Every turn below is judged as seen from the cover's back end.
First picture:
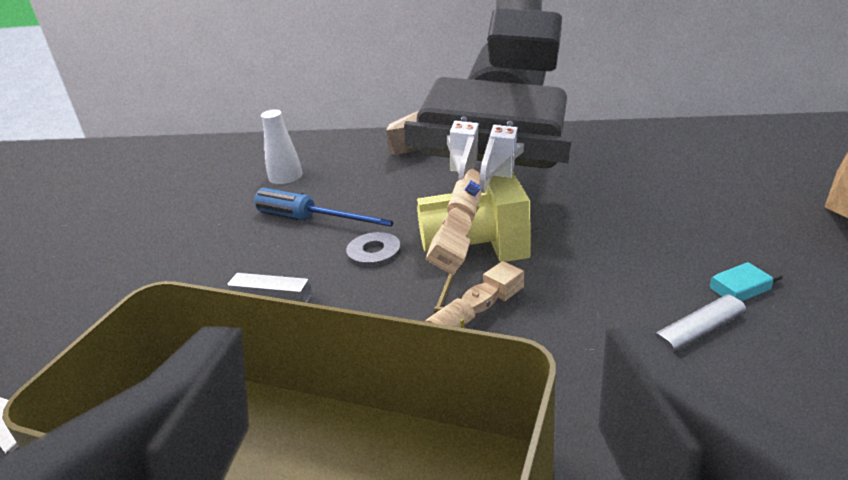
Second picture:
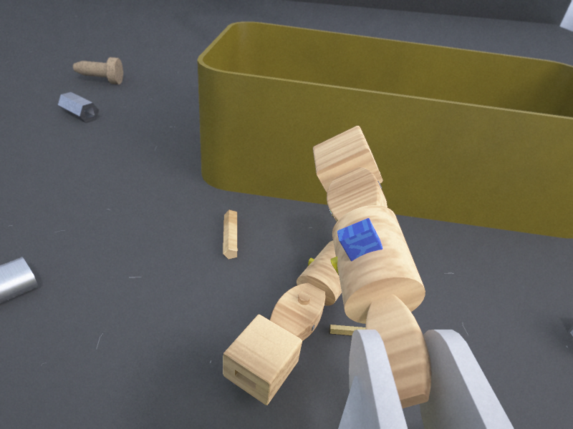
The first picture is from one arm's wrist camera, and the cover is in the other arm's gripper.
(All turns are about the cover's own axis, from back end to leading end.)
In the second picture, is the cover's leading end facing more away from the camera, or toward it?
Away
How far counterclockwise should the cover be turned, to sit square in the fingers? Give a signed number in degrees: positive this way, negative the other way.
-28
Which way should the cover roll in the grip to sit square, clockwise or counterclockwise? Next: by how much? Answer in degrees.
Clockwise, 28°
